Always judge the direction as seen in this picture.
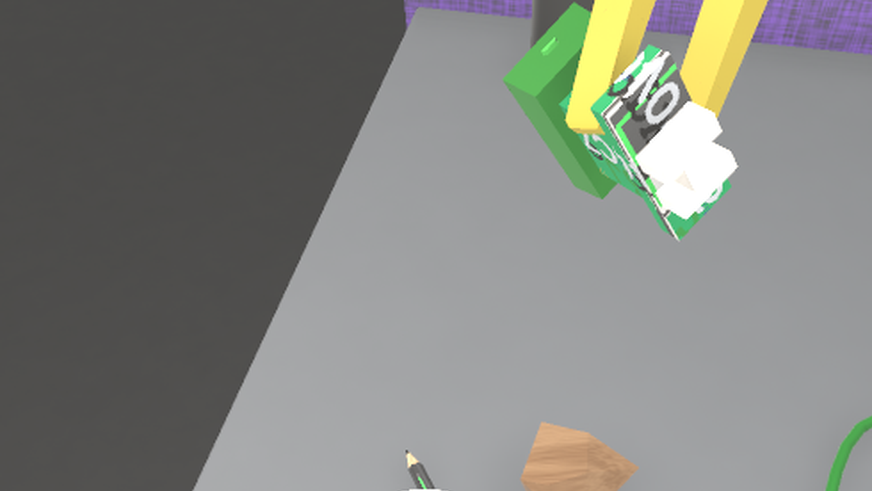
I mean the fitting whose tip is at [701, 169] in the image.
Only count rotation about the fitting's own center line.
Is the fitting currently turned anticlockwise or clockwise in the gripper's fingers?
Clockwise

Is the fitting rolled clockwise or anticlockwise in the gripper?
Clockwise
